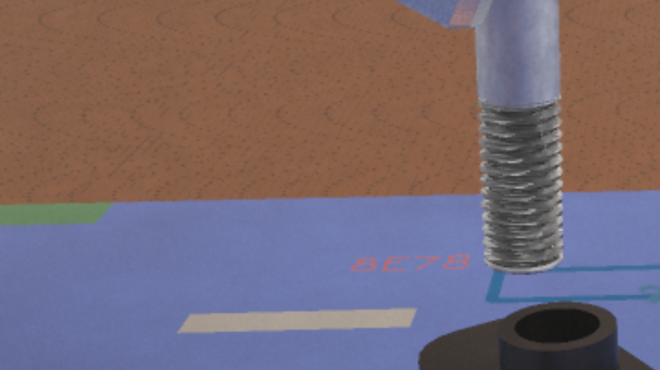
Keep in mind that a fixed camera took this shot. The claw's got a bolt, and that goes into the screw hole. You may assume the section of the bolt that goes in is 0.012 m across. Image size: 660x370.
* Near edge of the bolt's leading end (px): (524, 275)
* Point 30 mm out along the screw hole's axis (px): (545, 133)
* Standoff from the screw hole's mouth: 9.5 mm
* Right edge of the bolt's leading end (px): (563, 259)
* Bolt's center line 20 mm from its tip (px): (520, 131)

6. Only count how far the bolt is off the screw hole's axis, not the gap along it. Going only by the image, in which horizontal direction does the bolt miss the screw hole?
Leftward

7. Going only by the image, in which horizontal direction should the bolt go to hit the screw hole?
Rightward
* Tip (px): (523, 260)
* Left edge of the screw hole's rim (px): (514, 328)
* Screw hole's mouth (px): (557, 325)

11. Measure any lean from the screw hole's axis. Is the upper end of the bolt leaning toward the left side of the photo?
No

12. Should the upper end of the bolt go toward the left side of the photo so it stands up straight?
Yes

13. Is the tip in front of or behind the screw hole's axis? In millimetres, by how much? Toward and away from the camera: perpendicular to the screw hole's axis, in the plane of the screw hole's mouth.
Behind, 3.0 mm

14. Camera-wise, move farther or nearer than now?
Nearer
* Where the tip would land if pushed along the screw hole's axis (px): (527, 319)
